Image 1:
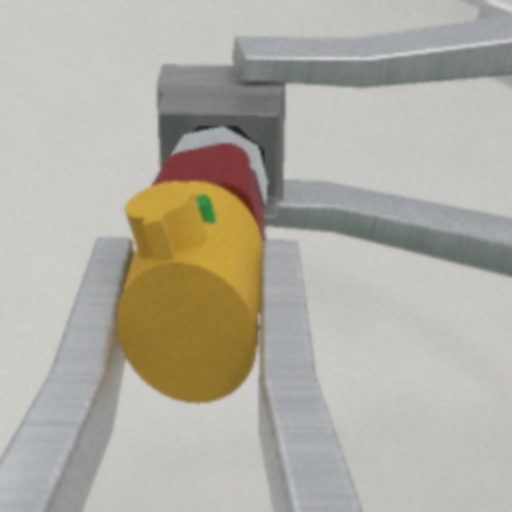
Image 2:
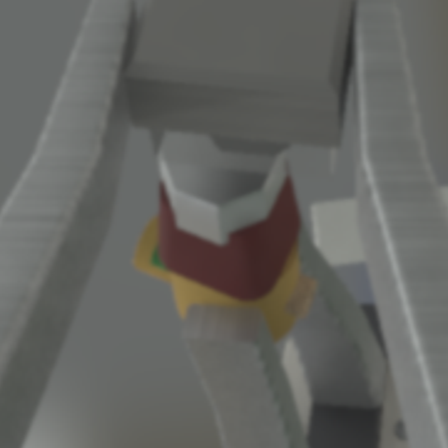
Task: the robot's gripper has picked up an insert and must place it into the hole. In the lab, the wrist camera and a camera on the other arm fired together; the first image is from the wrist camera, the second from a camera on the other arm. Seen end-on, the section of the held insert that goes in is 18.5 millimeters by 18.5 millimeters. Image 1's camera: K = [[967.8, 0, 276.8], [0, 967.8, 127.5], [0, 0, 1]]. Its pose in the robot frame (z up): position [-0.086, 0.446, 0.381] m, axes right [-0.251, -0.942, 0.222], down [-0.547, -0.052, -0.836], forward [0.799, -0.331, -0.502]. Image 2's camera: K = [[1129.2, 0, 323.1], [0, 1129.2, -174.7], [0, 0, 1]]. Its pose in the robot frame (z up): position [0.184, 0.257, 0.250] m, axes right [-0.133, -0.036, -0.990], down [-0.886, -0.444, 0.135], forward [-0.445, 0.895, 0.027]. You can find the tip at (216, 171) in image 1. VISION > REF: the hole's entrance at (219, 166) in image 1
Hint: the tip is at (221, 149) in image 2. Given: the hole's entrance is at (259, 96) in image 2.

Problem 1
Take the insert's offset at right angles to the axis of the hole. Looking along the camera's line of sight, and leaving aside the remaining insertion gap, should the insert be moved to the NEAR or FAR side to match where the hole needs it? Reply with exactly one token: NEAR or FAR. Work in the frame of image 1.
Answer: FAR
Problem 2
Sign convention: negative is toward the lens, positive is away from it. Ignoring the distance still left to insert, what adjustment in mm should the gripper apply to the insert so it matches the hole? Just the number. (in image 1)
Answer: 7.0
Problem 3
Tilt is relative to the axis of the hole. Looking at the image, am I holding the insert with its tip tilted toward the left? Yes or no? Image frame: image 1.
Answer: No
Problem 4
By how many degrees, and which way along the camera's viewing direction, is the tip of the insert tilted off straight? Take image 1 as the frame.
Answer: 2° away from the camera
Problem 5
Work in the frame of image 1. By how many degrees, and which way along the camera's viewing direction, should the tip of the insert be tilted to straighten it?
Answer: 2° toward the camera
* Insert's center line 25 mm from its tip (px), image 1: (204, 236)
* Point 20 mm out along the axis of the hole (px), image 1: (213, 215)
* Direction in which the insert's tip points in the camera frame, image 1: [0.02, -0.40, 0.92]
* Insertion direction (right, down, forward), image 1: [0.00, -0.43, 0.90]
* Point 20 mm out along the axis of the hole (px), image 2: (267, 169)
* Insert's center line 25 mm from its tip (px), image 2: (229, 225)
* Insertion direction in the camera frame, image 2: [-0.03, -0.74, -0.67]
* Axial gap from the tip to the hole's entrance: 15.1 mm
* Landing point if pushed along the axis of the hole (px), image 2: (212, 94)
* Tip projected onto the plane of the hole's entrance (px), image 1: (220, 136)
